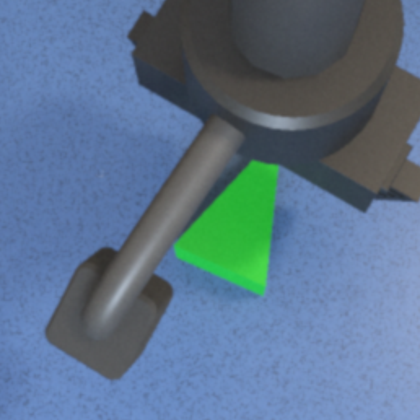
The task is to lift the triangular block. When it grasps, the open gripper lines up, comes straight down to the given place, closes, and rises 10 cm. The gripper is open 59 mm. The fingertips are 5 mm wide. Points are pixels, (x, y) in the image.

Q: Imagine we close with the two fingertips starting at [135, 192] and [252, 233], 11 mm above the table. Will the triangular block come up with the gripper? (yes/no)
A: no
